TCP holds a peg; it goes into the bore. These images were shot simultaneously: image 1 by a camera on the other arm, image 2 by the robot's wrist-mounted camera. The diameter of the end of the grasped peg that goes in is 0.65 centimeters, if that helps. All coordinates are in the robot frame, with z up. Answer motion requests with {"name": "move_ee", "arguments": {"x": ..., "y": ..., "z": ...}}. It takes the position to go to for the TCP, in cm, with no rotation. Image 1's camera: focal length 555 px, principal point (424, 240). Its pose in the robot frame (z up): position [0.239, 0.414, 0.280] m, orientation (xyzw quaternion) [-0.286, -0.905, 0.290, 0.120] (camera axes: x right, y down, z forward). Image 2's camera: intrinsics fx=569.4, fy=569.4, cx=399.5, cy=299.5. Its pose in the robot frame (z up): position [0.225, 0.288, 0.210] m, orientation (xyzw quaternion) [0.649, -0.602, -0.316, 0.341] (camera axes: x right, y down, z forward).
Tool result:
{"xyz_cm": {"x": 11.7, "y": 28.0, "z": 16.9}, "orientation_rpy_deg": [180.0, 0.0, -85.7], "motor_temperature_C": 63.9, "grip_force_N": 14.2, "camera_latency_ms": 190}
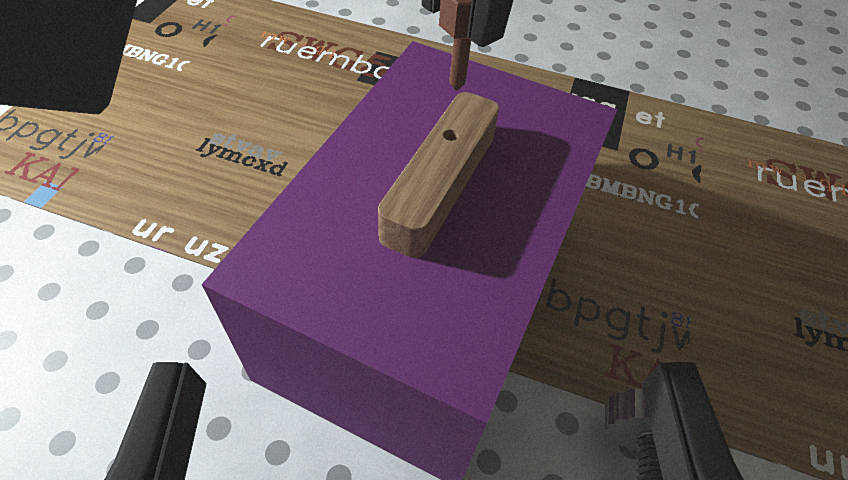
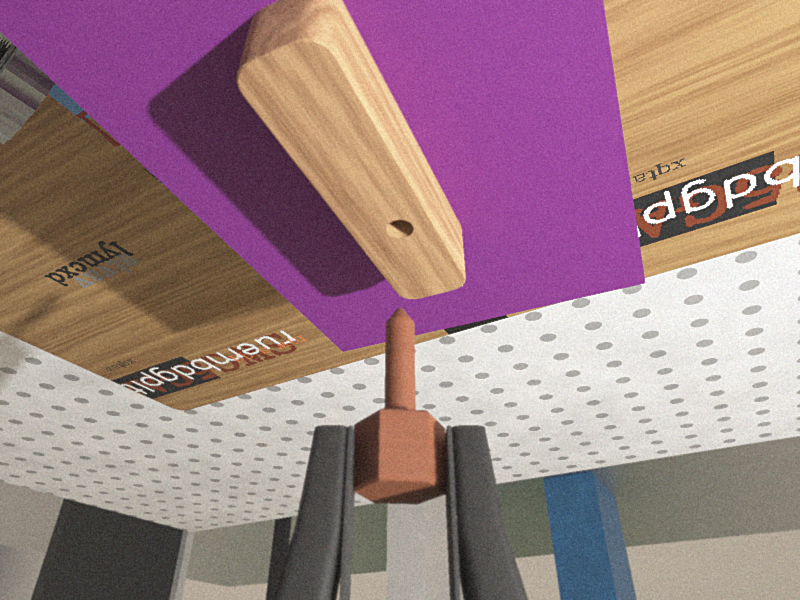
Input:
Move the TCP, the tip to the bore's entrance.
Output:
{"name": "move_ee", "arguments": {"x": 11.7, "y": 28.0, "z": 14.4}}
